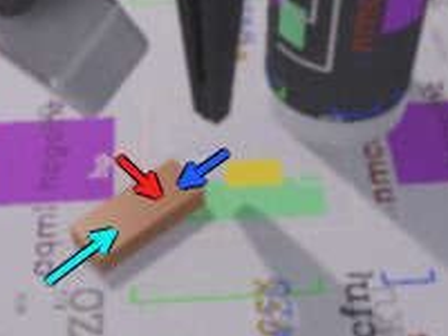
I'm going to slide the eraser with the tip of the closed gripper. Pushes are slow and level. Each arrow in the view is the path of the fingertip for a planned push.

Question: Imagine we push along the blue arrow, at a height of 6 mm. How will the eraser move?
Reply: It slides along with almost no turn.
